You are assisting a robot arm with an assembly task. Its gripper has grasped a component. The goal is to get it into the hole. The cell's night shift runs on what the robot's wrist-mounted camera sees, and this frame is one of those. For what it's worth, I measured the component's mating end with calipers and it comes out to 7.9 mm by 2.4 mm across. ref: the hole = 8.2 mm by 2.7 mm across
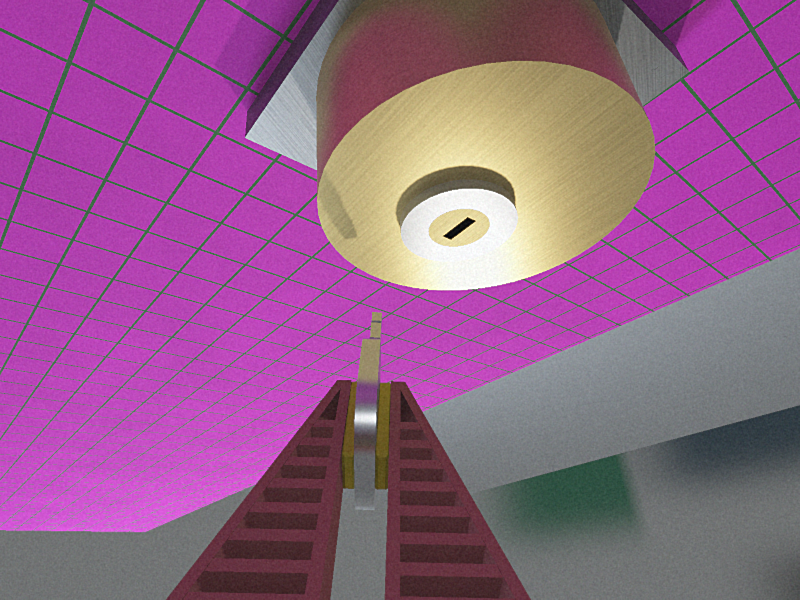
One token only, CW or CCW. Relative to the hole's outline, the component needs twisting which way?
CW
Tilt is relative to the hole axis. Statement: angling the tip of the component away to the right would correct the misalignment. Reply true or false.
false
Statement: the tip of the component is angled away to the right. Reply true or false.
true
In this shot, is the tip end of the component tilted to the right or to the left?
It's tilted to the right.
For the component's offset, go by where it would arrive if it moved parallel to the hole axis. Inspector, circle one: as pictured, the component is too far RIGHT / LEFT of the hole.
Left
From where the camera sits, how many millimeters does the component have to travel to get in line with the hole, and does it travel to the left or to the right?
21.6 mm, to the right
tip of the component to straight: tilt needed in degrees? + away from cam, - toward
-32°
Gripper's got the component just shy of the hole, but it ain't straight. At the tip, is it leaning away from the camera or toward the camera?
Away
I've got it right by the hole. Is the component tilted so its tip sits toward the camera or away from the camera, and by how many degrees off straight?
Tip away from the camera, 32°
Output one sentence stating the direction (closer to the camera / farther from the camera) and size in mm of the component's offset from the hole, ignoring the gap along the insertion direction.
The component is 20.5 mm farther from the camera.
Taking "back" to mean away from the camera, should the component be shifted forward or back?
forward
